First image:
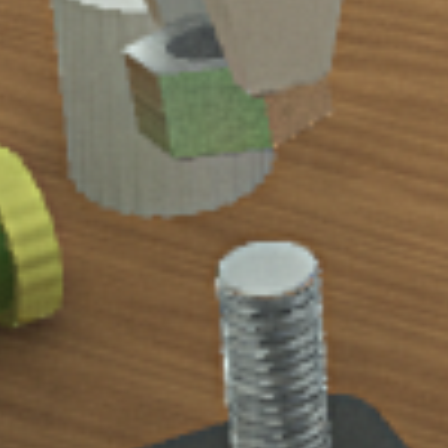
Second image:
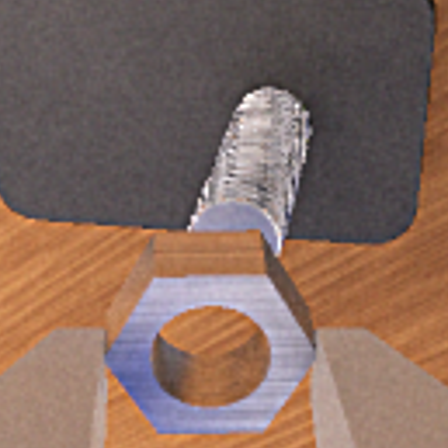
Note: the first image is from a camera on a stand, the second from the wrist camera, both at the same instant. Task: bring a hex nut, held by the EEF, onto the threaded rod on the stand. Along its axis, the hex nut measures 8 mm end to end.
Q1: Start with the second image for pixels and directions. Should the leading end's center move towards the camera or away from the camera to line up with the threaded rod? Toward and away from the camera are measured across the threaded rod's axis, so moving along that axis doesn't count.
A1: away
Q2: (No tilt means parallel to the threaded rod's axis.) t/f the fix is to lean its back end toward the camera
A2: false
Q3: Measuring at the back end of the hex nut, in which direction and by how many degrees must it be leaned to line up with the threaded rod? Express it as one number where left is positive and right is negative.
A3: +11°
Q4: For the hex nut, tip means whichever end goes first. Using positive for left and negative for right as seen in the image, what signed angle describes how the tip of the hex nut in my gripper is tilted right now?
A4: 11°
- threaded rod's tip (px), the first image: (267, 266)
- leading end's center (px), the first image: (236, 124)
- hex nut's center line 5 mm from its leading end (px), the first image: (227, 74)
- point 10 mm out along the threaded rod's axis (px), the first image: (261, 178)
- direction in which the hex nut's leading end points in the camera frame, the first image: [0.11, 0.93, 0.35]
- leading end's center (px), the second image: (207, 307)
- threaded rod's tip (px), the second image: (234, 241)
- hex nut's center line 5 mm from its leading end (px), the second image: (209, 336)
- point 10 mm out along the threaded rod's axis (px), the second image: (218, 290)
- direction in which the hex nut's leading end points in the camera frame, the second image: [0.00, -0.53, 0.85]
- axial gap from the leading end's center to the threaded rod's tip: 17 mm
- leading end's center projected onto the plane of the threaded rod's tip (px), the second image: (235, 223)
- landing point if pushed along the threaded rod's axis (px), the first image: (247, 272)
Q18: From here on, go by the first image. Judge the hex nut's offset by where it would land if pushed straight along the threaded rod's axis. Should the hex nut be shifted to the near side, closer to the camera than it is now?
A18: No
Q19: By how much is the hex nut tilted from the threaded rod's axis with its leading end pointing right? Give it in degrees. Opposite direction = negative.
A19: 5
